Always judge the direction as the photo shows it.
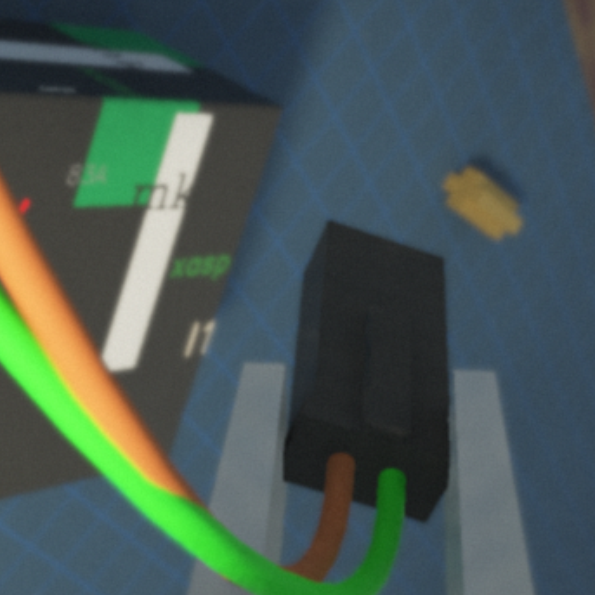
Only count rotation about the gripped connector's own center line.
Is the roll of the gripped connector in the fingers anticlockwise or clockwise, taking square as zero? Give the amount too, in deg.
clockwise, 20 degrees

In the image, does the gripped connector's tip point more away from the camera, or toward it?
away

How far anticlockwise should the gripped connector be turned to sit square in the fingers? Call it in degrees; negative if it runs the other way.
20
